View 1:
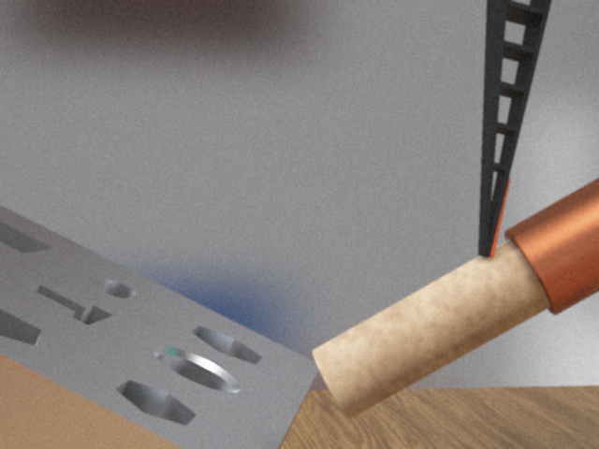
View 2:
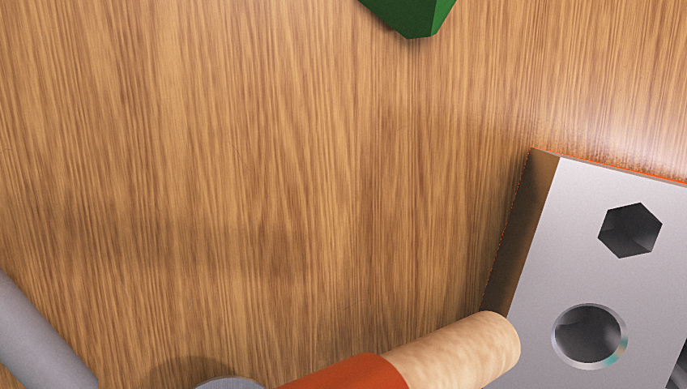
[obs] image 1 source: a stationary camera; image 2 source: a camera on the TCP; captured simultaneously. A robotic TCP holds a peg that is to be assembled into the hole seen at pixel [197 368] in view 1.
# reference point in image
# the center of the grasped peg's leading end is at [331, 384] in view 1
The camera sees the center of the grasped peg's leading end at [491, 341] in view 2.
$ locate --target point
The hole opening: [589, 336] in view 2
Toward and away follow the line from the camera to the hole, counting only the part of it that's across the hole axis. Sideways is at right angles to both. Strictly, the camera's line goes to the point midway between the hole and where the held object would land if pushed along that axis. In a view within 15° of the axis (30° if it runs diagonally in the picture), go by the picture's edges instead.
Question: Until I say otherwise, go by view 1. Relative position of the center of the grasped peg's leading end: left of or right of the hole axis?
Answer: right

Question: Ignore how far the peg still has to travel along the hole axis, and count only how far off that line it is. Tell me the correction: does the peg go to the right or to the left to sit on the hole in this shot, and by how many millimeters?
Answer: To the left, 40 millimeters

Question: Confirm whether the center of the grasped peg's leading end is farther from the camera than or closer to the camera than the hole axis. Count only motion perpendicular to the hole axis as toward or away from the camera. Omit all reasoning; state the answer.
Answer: farther

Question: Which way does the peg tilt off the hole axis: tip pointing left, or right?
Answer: left

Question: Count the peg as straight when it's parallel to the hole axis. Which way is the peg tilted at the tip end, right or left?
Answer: Left

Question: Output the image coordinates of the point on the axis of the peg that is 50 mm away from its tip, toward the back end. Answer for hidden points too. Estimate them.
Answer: [469, 306]

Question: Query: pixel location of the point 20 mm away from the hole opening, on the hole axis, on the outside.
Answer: [224, 311]

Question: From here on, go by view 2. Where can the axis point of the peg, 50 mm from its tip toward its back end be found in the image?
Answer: [418, 380]

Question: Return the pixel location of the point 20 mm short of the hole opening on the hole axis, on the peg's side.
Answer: [606, 361]

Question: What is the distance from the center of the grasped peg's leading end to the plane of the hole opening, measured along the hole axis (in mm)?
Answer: 13 mm

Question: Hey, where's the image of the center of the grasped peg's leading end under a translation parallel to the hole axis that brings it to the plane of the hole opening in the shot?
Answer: [487, 327]

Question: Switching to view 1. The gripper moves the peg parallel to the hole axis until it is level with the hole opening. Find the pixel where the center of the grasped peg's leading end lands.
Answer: [314, 419]

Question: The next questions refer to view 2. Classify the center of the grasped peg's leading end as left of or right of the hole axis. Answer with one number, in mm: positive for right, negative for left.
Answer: -36

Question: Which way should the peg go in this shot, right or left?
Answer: It should go right.

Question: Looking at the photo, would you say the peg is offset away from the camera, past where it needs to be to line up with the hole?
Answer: No
